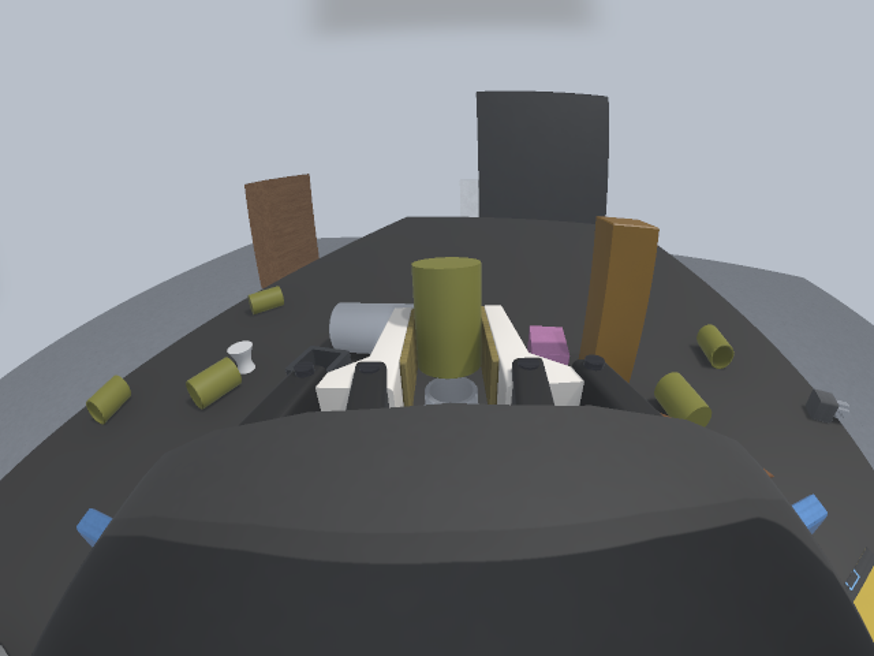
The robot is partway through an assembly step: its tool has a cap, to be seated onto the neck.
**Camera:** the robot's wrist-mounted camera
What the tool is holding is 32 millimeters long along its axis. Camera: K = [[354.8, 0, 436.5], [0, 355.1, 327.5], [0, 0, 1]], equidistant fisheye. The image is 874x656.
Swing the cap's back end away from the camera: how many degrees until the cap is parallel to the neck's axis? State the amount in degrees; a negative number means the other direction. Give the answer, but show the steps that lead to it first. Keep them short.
If it were straight, the cap would be seen about 58° from end-on
It's seen about 64° from end-on
Its back end leans 64 - 58 = 6° further from the camera, so its lower end points nearer to the camera
Answer: -6
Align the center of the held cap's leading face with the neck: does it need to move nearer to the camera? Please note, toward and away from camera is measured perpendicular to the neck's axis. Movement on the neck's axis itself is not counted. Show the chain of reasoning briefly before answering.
Lower end at (449, 364), neck at (451, 389)
Gap along the axis ≈ 6.2 mm
Pushed straight on, it lands at (449, 380)
Its miss has a component of 8.8 px further from the camera
Scale that way ≈ 1.83 px/mm
Offset = 8.8 / 1.83 = 4.8 mm
Answer: Yes
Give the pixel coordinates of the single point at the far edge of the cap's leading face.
(449, 351)
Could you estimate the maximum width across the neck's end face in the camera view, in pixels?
53
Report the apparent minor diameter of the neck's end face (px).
31
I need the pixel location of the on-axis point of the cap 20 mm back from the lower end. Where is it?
(447, 302)
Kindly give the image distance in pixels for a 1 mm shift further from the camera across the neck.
1.9
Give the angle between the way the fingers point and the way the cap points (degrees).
94
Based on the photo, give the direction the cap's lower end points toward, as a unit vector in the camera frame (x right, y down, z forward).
[0.04, 0.94, 0.34]
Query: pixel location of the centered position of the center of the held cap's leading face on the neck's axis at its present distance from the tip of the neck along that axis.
(450, 372)
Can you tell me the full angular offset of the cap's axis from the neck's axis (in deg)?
6
